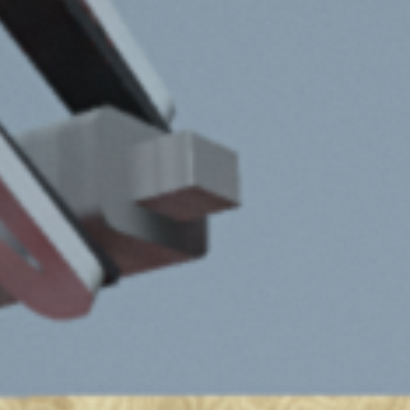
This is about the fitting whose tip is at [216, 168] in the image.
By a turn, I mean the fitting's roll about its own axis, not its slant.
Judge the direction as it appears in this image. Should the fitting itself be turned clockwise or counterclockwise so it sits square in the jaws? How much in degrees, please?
Clockwise, 32 deg
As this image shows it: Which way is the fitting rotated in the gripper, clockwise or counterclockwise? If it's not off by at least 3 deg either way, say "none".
Counterclockwise
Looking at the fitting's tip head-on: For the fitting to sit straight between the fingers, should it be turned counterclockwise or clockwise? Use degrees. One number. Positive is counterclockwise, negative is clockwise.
-32
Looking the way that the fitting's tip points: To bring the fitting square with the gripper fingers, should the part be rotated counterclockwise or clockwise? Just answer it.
Counterclockwise
